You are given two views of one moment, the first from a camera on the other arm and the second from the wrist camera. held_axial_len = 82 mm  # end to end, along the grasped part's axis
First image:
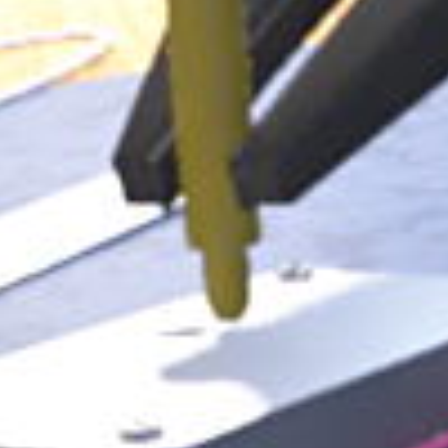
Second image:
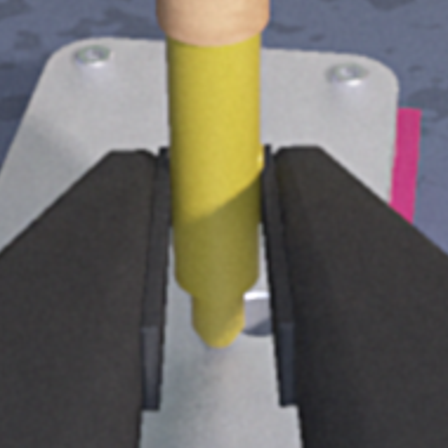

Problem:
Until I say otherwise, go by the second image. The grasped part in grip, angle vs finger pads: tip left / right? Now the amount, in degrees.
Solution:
0°
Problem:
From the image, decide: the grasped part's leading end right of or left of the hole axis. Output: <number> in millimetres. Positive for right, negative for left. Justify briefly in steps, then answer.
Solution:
Tip at (218,336), hole at (260,315)
Gap along the axis ≈ 0.7 mm
Pushed straight in, it lands at (218,342)
Its miss has a component of 42.6 px left
Scale that way ≈ 10.74 px/mm
Offset = 42.6 / 10.74 = 4.0 mm
Answer: -4.0
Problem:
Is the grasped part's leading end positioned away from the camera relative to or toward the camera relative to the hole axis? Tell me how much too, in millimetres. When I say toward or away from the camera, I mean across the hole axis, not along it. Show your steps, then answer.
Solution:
The second image: tip at (218,336), hole at (260,315)
The first image: tip at (230,319), hole at (181,333)
Let g be the gap along the axis, d the offset away from the second image's camera, and s the offset to the right in the second image
s ≈ -4.0 mm
In the second image it looks -1.9 mm out along the axis: 0.74 g + 0.67 d + 0.01 s = -1.9
In the first image it looks 0.9 mm out along the axis: 0.98 g - 0.16 d + 0.09 s = 0.9
Solving: g = 0.7 mm, d = -3.6 mm
Answer: Toward, 3.6 mm
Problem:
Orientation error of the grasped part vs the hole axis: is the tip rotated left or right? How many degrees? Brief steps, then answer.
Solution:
Tip at (218,336)
30 mm back along its center line: (213,65)
If it were straight, that would be at (212,66)
The difference has a component of 1.1 px right
At about 12.15 px/mm, that's 1.1 / 12.15 = 0.1 mm
Its tail end leans asin(0.1 / 30) = 0° that way
Answer: 0°
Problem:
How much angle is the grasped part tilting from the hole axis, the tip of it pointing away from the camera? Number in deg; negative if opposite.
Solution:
0
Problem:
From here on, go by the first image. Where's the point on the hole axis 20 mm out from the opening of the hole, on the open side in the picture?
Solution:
(164,138)
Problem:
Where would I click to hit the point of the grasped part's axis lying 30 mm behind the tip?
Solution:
(205,27)
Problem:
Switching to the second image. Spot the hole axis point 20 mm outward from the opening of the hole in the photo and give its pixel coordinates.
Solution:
(260,144)
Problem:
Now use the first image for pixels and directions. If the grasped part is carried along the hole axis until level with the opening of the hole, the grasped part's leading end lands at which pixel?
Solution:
(231,326)
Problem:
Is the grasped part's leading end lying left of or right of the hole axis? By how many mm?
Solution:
Right, 5.2 mm
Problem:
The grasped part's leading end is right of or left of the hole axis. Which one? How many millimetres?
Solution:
Right, 5.2 mm
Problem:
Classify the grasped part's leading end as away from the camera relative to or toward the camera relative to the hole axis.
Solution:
Away
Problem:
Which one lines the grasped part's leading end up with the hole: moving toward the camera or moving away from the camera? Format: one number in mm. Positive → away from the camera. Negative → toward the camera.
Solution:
-1.3
